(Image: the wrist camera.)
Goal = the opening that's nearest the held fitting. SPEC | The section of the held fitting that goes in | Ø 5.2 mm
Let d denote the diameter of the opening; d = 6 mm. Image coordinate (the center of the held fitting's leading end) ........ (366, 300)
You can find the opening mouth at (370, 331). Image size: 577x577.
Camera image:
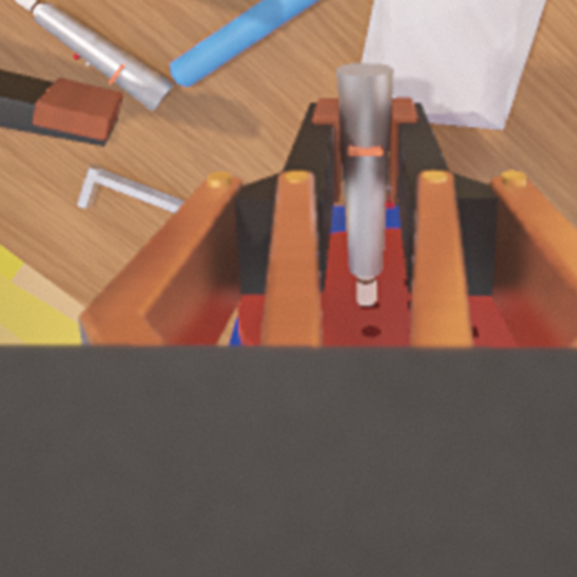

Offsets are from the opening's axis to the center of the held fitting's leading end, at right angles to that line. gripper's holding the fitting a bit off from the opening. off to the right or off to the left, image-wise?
to the left

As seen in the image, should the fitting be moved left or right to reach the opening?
Right

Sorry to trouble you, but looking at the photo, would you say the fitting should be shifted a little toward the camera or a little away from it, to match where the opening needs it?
toward

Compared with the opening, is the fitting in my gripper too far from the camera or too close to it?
It's too far from the camera.

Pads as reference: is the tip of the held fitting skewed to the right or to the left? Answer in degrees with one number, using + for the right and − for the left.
0
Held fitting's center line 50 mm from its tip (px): (365, 143)
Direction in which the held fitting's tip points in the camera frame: [0.01, 0.95, 0.31]
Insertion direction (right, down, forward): [0.01, 0.95, 0.31]
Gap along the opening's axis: 8.5 mm
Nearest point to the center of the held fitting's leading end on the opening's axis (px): (370, 306)
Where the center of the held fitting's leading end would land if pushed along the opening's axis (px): (366, 325)
